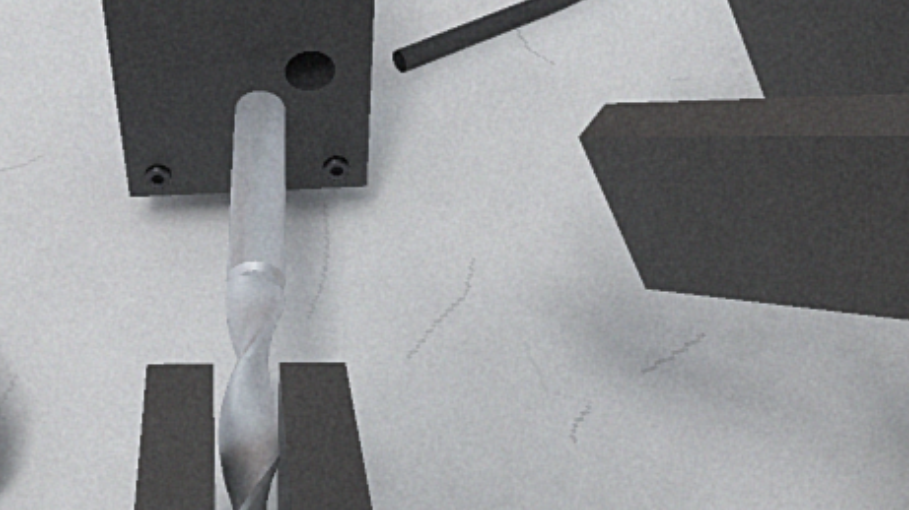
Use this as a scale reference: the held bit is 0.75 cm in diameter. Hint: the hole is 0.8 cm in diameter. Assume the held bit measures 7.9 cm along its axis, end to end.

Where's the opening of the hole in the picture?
x=309, y=71
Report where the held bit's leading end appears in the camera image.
x=260, y=107
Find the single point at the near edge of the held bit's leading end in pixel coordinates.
x=258, y=92
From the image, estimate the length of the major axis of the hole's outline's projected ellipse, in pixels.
51 px
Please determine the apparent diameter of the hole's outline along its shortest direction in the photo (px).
40 px
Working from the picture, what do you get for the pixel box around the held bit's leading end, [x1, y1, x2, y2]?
[240, 92, 279, 122]
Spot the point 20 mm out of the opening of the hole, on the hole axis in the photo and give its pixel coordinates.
x=321, y=156
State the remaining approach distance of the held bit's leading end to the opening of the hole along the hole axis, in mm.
8.1 mm
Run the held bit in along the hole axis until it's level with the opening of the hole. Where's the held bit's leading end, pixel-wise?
x=258, y=74
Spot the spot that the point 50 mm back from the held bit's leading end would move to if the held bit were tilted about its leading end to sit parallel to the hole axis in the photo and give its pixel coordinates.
x=279, y=384
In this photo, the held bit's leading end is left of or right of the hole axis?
left
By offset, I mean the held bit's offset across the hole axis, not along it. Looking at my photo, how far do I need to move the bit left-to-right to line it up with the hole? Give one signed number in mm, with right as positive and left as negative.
+8.2 mm
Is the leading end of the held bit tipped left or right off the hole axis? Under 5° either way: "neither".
neither
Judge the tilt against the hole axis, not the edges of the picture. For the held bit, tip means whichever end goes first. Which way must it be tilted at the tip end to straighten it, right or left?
left
